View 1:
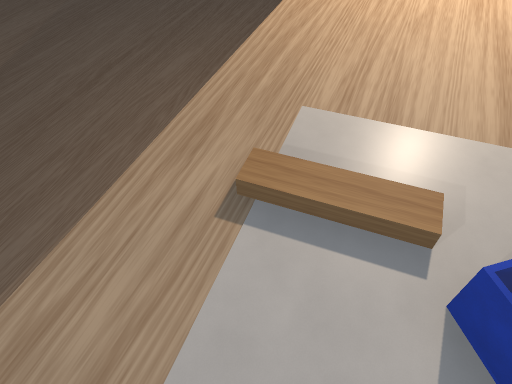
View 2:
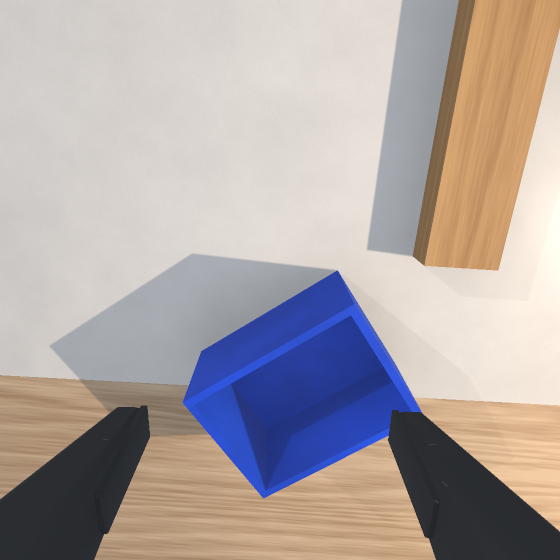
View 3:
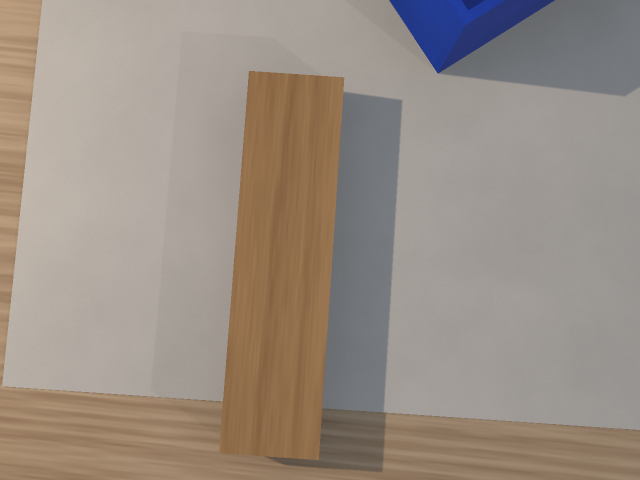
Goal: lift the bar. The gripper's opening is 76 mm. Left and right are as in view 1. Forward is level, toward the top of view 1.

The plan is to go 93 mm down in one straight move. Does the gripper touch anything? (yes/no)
yes
